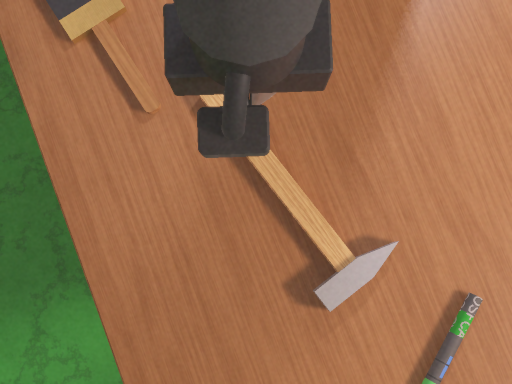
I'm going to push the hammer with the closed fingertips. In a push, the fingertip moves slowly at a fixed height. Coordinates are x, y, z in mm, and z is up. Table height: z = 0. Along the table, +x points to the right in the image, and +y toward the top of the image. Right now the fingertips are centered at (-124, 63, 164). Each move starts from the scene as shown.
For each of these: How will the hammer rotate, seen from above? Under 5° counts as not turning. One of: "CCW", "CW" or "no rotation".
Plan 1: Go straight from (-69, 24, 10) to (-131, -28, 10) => CCW
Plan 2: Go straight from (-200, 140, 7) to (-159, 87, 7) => no rotation
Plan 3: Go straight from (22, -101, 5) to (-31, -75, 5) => no rotation
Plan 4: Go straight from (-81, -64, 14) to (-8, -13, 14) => CW
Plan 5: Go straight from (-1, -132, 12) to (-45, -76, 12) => CW
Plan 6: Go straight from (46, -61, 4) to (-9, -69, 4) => CCW
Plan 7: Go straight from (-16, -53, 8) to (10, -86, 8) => CW
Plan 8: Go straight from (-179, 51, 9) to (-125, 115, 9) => CW
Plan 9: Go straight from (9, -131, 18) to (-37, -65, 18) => no rotation
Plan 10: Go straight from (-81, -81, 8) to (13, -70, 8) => CW
